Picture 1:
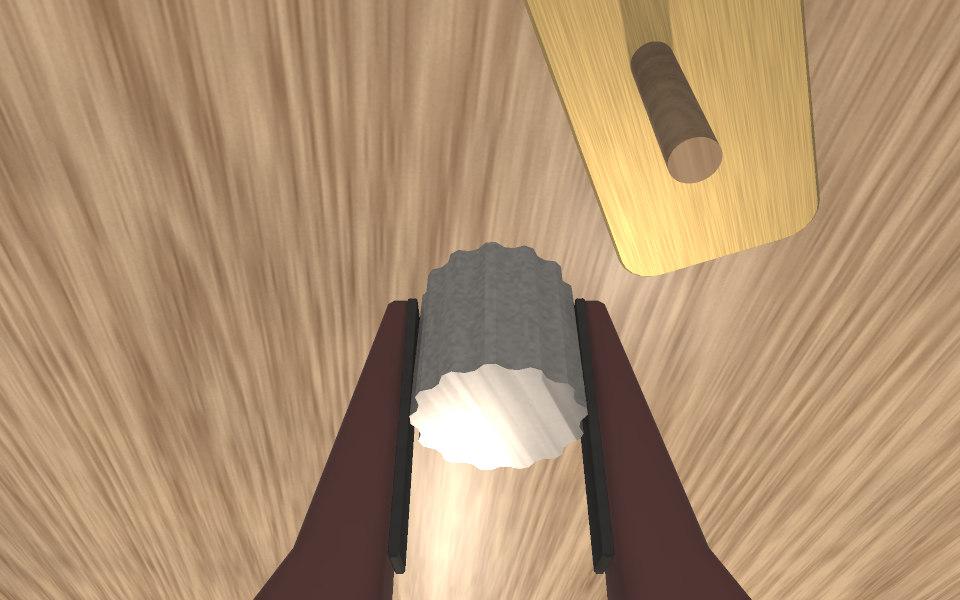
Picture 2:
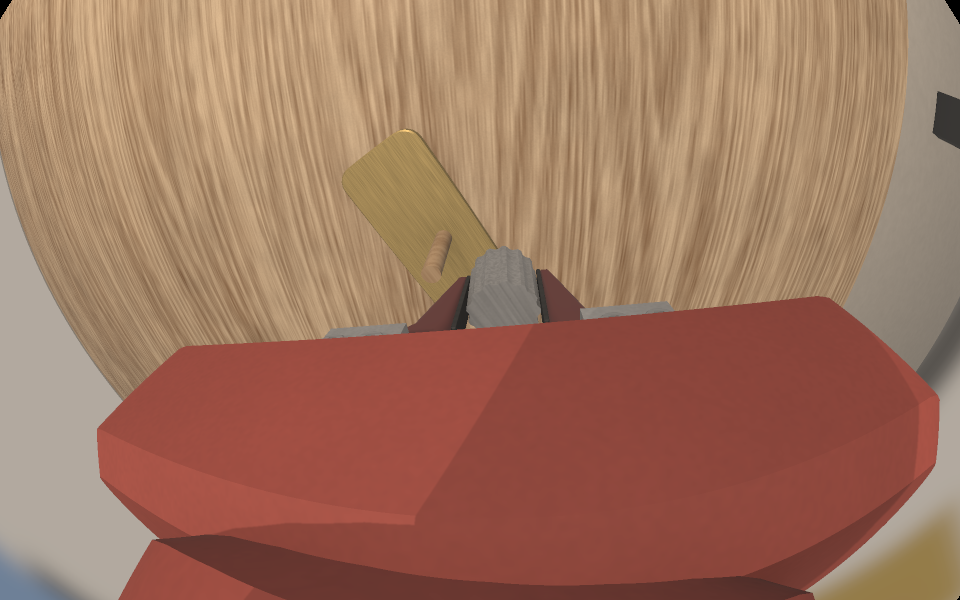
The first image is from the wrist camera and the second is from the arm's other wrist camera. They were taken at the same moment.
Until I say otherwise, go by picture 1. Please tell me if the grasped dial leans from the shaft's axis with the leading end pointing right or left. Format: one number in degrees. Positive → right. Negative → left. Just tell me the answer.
0.8

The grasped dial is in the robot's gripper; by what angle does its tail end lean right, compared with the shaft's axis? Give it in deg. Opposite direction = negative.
-0.8

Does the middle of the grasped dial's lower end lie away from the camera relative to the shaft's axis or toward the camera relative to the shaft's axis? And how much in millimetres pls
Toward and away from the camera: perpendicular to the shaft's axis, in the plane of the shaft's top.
0 mm
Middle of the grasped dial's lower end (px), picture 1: (497, 300)
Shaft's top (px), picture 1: (694, 160)
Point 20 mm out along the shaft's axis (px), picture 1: (731, 245)
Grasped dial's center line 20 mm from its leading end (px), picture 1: (498, 420)
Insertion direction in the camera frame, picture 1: [0.00, -0.69, 0.72]
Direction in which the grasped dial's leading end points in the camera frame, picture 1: [0.01, -0.69, 0.72]
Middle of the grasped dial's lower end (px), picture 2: (503, 274)
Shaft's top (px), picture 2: (431, 274)
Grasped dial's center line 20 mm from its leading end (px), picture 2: (503, 312)
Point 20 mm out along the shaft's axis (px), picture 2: (421, 304)
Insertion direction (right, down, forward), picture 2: [0.07, -0.60, 0.80]
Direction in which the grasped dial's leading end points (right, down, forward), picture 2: [0.05, -0.60, 0.80]
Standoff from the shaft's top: 21 mm
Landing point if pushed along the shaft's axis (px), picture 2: (503, 245)
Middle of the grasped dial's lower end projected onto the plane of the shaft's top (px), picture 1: (494, 210)

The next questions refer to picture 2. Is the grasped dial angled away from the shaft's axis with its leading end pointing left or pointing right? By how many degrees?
Left, 0.8°

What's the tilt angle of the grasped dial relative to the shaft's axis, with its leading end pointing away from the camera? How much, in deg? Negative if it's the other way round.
0.3

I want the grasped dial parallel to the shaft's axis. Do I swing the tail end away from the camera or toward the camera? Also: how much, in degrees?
Away, 0.3°
